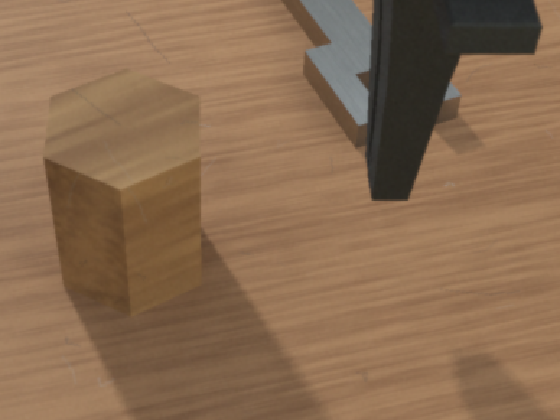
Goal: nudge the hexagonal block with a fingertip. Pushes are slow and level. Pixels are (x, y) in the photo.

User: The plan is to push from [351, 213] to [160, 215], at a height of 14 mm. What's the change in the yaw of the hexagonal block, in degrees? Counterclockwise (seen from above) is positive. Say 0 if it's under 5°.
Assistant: 0
